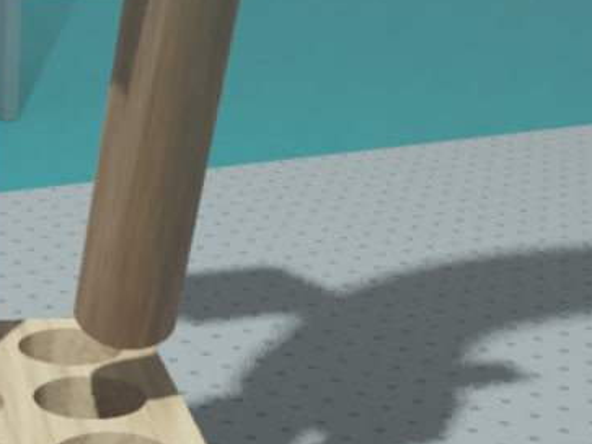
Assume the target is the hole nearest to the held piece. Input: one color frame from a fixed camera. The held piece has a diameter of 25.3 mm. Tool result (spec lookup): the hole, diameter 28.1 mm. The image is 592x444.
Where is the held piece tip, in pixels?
(123, 321)

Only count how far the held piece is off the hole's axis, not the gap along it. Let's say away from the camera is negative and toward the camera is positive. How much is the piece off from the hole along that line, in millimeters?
-2.4 mm

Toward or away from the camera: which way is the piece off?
Away from the camera

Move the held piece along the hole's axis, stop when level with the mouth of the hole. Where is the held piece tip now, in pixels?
(120, 394)

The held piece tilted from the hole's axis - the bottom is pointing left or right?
Left

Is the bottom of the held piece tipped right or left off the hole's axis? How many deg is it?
Left, 6°

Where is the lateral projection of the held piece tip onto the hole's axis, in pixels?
(92, 324)

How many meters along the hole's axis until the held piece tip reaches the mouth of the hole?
0.0188 m

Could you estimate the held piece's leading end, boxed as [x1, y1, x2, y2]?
[80, 294, 166, 350]

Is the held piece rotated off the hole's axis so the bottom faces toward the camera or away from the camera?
Away

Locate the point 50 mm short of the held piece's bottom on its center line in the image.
(154, 151)

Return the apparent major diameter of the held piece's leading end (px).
86 px

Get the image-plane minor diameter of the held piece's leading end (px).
54 px

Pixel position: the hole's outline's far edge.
(91, 375)

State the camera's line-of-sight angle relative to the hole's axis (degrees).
68°

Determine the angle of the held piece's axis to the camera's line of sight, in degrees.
52°

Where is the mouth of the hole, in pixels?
(89, 397)
